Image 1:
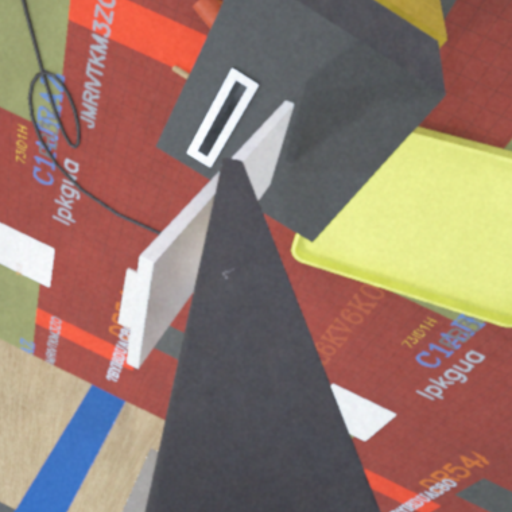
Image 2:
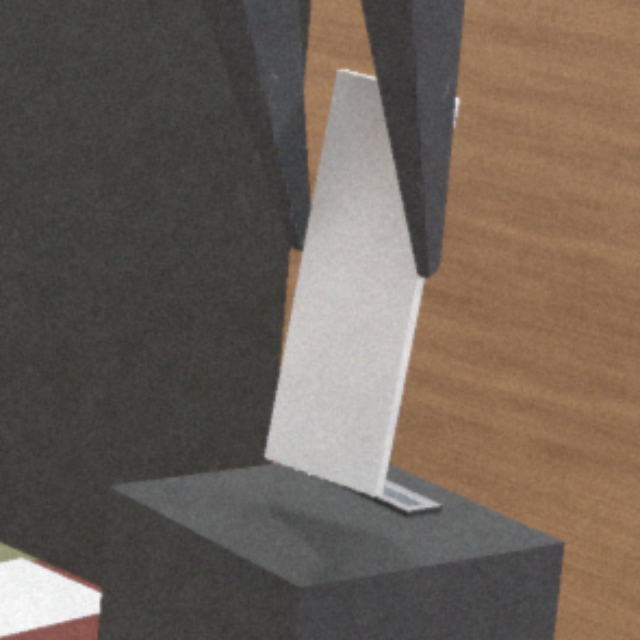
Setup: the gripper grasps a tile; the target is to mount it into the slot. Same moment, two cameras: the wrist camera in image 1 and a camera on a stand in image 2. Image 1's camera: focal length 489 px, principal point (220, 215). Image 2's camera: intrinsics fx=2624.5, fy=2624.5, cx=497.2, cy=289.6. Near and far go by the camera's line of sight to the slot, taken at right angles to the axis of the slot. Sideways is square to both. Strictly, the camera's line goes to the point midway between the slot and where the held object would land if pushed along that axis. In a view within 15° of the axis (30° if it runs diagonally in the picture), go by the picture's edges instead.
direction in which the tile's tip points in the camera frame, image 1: [0.40, -0.49, 0.78]
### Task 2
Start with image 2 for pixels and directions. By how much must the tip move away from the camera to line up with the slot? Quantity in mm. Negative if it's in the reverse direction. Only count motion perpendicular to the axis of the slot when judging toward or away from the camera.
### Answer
19
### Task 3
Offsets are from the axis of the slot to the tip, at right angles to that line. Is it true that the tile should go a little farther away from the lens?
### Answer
Yes
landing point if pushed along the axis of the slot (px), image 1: (281, 136)
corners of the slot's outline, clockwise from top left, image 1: (235, 79), (247, 87), (207, 158), (196, 151)
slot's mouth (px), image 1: (220, 121)
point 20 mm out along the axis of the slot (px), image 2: (381, 399)
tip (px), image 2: (322, 476)
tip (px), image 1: (277, 144)
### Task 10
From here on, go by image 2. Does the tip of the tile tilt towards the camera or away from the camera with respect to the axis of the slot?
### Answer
towards
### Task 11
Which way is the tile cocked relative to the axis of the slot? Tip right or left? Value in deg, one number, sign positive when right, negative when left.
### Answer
-6
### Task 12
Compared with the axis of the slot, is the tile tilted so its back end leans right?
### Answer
yes
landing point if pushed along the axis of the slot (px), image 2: (320, 504)
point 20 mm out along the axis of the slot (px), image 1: (201, 147)
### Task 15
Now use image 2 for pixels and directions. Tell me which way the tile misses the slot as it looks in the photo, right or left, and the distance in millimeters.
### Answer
Left, 11 millimeters
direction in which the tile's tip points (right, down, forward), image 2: [-0.19, 0.97, 0.15]
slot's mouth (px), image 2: (373, 484)
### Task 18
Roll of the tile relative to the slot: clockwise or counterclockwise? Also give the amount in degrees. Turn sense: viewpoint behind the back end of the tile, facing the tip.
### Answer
counterclockwise, 16°
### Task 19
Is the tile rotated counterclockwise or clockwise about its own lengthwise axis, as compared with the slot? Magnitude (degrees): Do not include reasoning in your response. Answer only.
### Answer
counterclockwise, 16°
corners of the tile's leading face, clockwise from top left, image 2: (264, 458), (272, 457), (382, 496), (374, 497)
